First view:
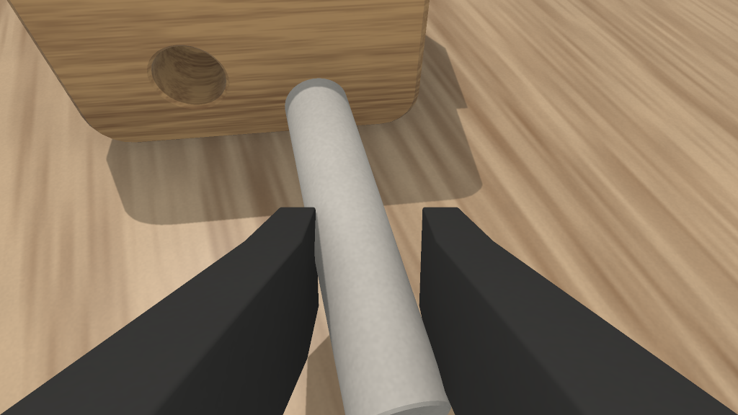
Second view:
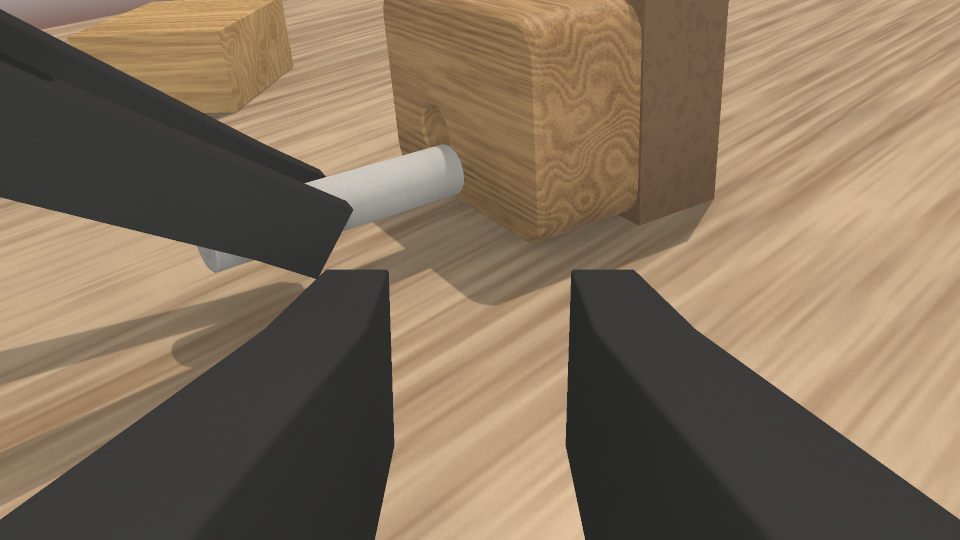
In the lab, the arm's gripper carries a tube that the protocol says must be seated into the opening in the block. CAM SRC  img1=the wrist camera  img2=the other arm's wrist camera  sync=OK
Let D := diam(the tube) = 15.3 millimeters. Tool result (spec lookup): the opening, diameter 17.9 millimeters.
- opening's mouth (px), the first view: [189, 79]
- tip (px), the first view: [316, 105]
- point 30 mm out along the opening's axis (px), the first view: [172, 166]
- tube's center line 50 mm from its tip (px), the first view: [363, 279]
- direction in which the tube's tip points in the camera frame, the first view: [-0.23, -0.75, 0.61]
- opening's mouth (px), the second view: [434, 131]
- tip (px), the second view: [448, 169]
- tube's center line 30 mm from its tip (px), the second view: [360, 196]
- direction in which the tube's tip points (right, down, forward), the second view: [0.79, -0.31, 0.53]
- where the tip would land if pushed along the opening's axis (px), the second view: [484, 159]
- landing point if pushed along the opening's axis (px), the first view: [314, 73]
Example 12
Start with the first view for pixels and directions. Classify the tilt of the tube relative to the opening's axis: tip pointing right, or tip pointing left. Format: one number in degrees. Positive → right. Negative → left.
-6
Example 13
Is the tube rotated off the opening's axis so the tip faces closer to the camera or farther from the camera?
farther
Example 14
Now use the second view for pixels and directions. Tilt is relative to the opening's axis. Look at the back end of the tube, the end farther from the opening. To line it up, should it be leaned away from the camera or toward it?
Away
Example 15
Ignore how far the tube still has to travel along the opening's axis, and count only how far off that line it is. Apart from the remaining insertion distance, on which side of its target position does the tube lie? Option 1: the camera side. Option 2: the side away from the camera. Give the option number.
1
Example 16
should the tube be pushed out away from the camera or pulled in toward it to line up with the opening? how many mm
pushed out away from the camera, 29.0 mm
